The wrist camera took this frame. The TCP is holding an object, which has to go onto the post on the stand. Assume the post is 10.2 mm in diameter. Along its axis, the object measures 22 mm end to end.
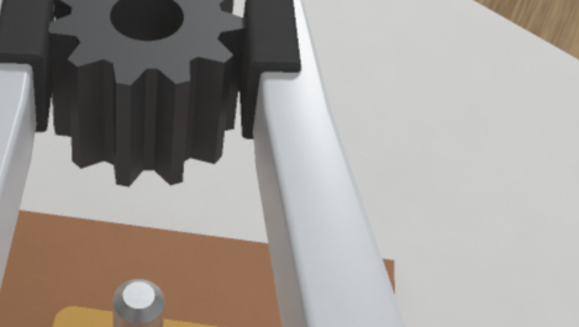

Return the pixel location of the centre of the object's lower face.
(144,118)
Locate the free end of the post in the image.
(138,295)
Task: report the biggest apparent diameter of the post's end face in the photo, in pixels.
32
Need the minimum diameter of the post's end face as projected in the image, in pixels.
27
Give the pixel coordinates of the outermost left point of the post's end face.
(123,294)
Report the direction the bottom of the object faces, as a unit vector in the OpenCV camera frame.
[-0.03, 0.73, 0.69]
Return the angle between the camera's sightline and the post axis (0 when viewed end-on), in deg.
34
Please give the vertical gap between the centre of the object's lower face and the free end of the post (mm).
50.3
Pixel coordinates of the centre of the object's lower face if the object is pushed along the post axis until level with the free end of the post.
(139,295)
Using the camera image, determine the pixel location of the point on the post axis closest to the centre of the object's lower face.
(143,117)
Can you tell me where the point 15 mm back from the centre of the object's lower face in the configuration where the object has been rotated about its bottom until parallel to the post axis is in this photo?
(146,50)
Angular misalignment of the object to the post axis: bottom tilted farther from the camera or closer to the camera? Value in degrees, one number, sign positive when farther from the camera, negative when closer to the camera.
0
